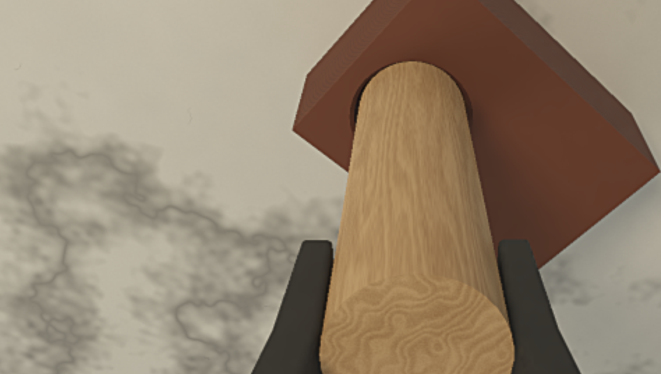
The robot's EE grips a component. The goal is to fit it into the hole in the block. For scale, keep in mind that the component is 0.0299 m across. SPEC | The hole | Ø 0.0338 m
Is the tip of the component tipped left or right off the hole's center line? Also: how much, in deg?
0°
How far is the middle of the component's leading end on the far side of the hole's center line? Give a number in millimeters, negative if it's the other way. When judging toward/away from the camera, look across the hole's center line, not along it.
-5.1
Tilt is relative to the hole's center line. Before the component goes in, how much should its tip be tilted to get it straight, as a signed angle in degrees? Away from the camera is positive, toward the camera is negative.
-8°
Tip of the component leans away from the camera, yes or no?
Yes
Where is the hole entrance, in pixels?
(411, 119)
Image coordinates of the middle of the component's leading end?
(412, 113)
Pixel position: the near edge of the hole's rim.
(411, 65)
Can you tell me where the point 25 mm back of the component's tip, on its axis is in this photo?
(412, 145)
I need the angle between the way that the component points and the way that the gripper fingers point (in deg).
8
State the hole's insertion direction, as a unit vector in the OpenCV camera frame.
[-0.01, -0.58, 0.82]
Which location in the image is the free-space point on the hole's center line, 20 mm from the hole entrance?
(411, 152)
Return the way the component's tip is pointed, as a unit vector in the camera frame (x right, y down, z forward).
[-0.02, -0.46, 0.89]
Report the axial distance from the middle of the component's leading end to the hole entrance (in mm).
6.6
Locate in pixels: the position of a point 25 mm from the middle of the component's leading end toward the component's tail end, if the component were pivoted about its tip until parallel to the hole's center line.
(411, 157)
